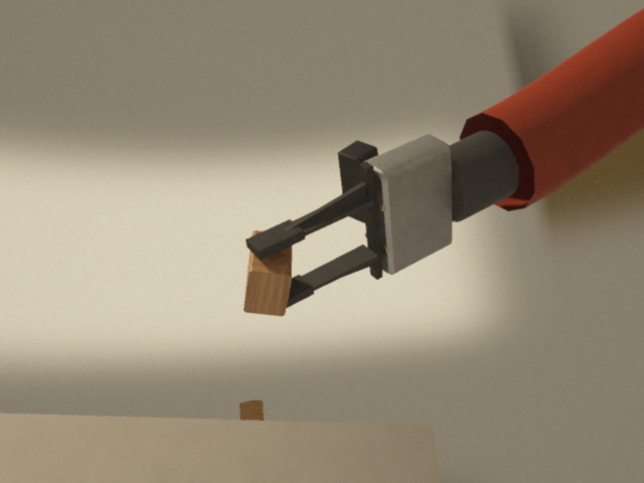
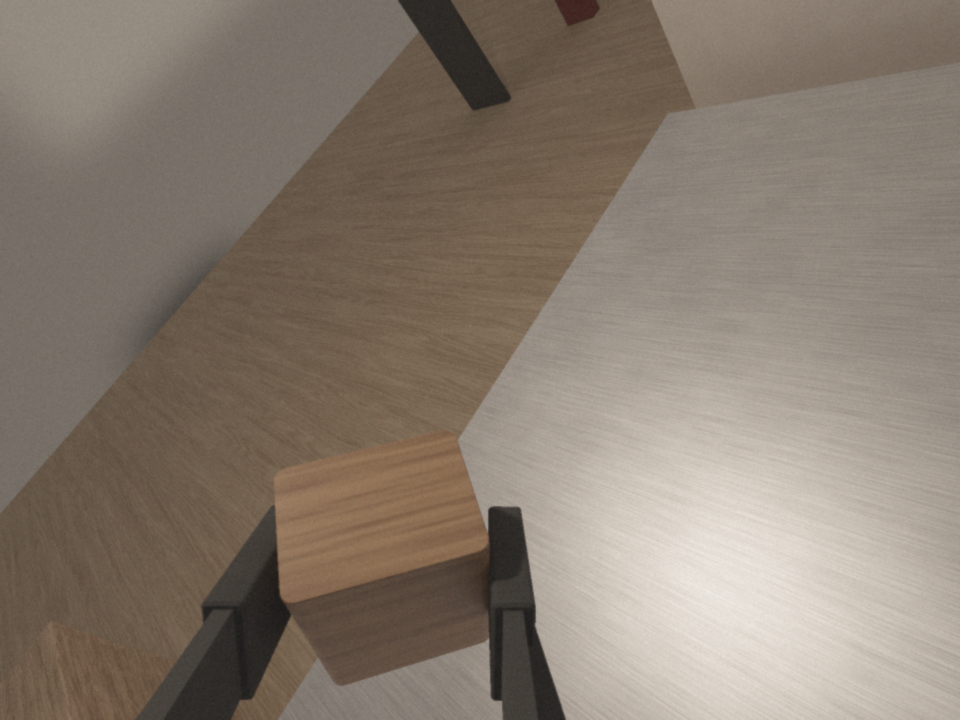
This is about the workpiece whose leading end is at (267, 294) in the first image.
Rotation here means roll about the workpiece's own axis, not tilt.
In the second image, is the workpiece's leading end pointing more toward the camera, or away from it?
Away
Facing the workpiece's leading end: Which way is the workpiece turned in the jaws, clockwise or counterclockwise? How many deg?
16.1 degrees clockwise
